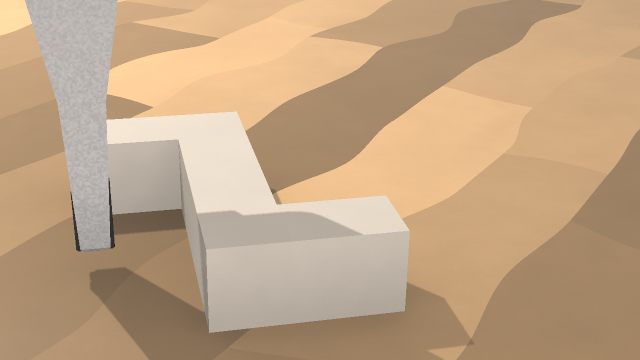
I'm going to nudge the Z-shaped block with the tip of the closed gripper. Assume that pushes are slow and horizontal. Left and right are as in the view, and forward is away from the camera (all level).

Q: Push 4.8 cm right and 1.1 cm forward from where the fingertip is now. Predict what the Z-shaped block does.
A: It slides, and turns counterclockwise by about 10° (seen from above).
